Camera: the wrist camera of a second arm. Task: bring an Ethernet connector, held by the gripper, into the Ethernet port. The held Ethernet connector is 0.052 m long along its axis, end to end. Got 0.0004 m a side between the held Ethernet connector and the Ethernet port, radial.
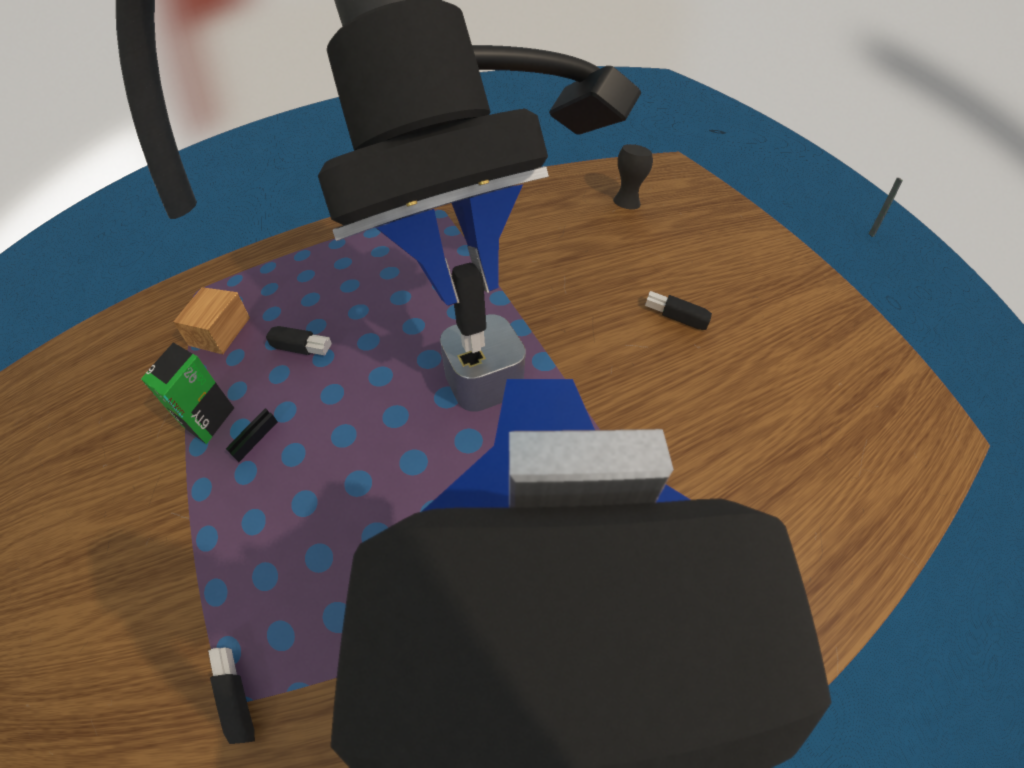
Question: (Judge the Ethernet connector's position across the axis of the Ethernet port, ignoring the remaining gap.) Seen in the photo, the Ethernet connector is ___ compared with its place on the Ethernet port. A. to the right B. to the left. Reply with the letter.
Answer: A
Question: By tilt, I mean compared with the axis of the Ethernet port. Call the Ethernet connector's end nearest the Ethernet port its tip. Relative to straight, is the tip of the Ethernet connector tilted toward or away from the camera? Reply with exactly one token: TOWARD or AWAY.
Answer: TOWARD
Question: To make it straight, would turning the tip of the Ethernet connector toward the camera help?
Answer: No
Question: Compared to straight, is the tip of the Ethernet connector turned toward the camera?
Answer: Yes
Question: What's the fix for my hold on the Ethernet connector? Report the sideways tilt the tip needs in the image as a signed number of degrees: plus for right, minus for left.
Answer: -2°
